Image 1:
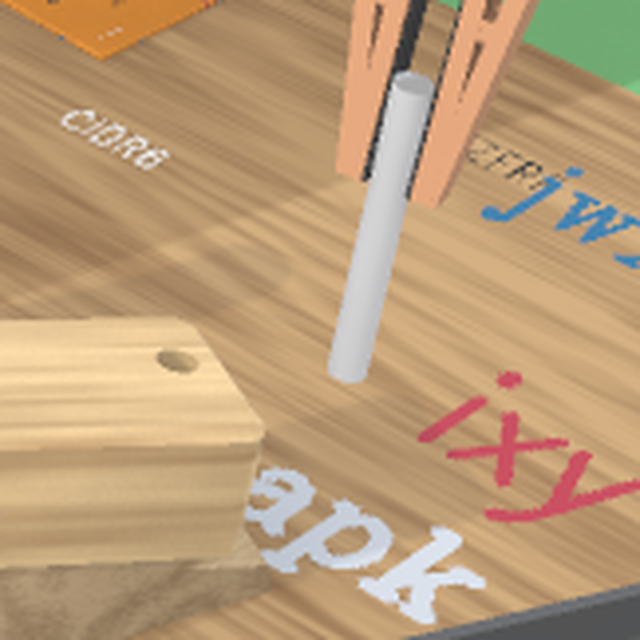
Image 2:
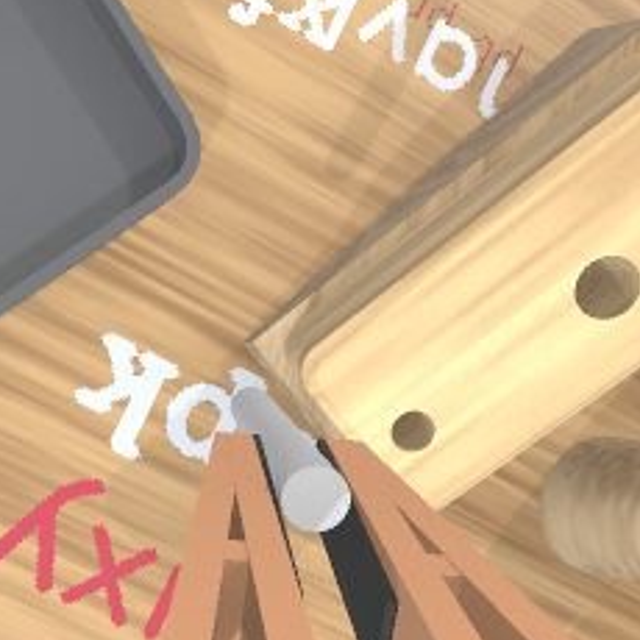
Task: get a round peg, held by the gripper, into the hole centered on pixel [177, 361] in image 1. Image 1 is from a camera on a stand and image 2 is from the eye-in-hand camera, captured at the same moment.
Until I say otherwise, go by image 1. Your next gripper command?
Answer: Swing the round peg's back end 5.0° away from the camera, pivoting on its tip. Move the round peg 24.8 mm left and 11.6 mm away from the camera. Then guide it straight in.

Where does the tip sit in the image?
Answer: (346, 370)

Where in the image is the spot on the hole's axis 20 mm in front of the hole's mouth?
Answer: (203, 244)

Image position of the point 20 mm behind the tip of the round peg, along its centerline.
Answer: (373, 256)

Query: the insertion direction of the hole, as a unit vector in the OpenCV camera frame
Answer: [-0.24, 0.79, 0.57]

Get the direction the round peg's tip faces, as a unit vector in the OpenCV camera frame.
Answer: [-0.20, 0.74, 0.64]

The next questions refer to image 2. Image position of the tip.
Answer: (251, 407)

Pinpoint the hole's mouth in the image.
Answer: (413, 431)

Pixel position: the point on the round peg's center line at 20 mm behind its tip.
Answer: (270, 434)

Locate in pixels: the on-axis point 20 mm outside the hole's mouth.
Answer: (455, 473)

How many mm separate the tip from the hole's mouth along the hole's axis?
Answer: 11.8 mm

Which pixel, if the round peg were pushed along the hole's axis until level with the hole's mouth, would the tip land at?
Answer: (243, 388)

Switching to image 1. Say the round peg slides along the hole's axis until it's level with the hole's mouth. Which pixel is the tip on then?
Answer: (329, 438)
